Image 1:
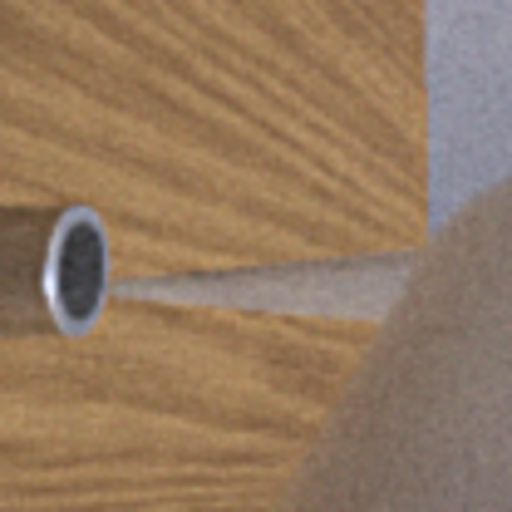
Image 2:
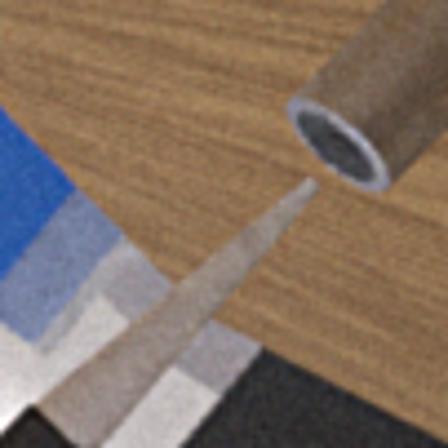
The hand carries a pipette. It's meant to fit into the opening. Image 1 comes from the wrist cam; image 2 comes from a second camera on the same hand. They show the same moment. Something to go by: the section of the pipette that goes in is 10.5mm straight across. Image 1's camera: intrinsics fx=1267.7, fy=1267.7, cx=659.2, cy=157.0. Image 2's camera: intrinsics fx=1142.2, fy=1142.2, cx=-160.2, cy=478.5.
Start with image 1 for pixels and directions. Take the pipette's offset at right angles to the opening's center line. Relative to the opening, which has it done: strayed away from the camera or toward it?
toward
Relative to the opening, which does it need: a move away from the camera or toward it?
away
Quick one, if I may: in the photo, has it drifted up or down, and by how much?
Down, 2.2 mm
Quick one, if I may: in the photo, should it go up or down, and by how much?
Up, 2.2 mm
